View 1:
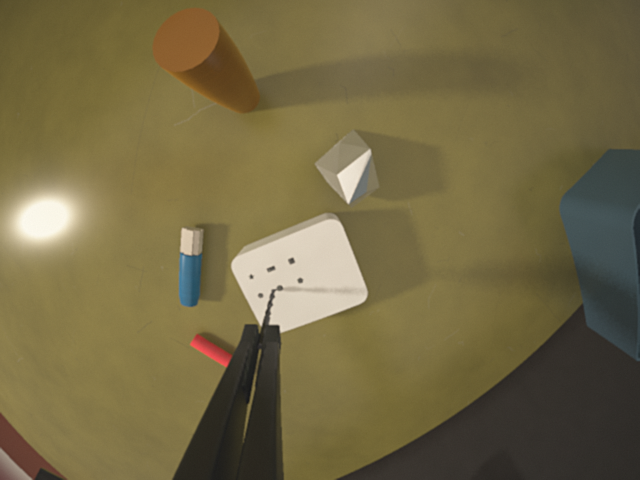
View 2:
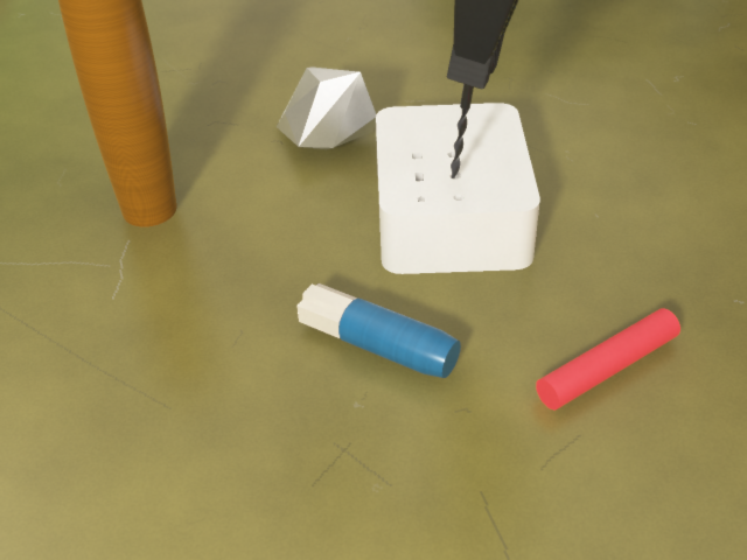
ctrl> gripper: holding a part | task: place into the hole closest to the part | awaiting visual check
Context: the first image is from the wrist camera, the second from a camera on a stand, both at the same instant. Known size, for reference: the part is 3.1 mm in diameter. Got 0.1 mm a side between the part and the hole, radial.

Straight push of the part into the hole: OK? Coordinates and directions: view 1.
No. Swing the part's back end 6° towards the camera, pivoting on its leading end. Shift the part 0.3 cm right and 0.1 cm towards the camera. Then guide it straight in.
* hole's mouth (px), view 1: (280, 288)
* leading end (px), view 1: (274, 290)
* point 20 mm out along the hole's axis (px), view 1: (276, 303)
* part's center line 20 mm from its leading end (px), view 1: (269, 310)
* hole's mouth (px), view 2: (455, 175)
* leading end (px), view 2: (453, 176)
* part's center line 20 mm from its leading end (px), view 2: (462, 124)
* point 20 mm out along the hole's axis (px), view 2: (457, 122)
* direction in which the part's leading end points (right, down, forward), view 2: [-0.07, 0.71, 0.70]
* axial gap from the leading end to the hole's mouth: 0.2 cm
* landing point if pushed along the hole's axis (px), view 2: (453, 181)
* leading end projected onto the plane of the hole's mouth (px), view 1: (274, 288)
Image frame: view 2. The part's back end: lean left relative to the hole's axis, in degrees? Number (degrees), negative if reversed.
-6
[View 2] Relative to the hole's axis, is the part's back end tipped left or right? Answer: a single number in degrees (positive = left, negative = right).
-6
